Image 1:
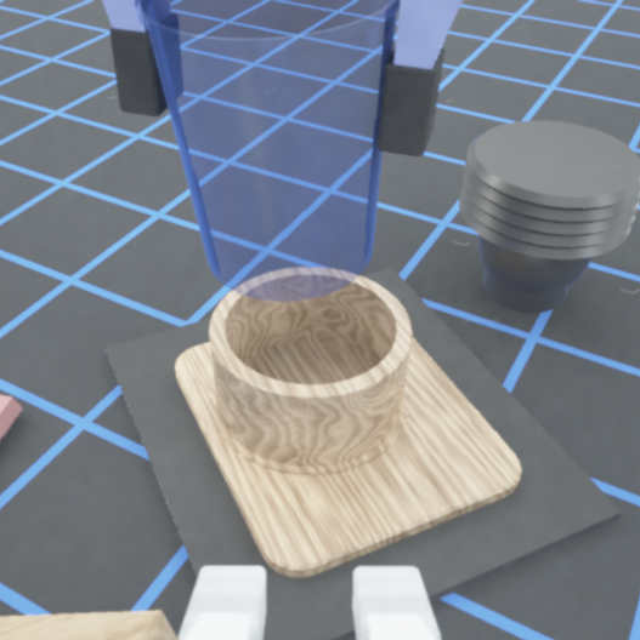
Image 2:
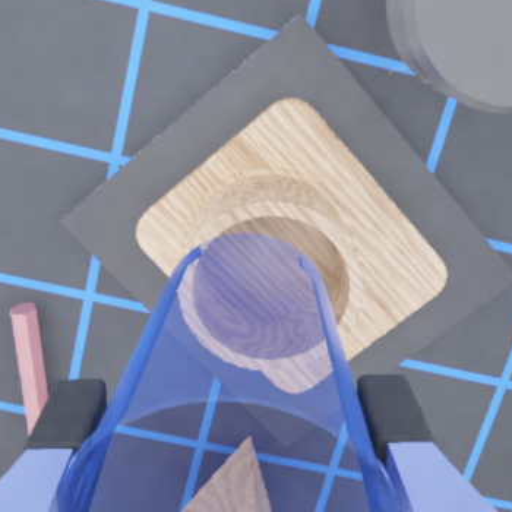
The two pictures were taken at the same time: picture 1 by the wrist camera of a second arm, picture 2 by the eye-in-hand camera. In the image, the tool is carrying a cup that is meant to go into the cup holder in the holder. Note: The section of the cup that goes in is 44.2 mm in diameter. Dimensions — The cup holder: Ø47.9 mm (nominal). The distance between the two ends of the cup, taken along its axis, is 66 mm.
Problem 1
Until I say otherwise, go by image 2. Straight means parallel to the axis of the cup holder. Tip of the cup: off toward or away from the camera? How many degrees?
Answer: Toward, 3°
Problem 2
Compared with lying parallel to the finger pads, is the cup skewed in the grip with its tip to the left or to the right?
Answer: Right
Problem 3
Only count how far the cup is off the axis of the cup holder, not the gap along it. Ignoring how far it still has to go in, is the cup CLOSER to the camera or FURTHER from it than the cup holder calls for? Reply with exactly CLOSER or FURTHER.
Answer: CLOSER
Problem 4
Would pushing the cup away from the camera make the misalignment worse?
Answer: No
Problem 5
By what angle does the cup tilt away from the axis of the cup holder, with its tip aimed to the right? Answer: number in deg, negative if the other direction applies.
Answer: 3
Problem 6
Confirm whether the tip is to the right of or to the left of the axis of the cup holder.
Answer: Left
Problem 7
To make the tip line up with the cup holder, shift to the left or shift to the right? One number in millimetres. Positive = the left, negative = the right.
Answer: -7.3
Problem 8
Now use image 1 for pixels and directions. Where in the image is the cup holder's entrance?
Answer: (310, 324)
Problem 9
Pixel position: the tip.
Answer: (289, 248)
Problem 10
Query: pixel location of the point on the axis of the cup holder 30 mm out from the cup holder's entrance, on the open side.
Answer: (311, 233)
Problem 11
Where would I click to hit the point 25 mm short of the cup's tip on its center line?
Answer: (283, 165)
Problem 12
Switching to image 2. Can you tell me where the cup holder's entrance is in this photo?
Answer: (271, 290)
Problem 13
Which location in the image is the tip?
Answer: (245, 308)
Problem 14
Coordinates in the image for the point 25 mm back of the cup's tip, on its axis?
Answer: (240, 370)
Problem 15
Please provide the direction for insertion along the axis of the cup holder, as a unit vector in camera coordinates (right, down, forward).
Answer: [-0.01, -0.24, 0.97]
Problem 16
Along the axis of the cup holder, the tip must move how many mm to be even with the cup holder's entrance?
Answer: 20.5 mm
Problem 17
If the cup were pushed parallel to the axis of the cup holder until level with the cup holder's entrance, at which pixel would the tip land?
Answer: (246, 273)
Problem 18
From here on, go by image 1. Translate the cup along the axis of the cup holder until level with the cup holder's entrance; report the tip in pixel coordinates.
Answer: (290, 308)
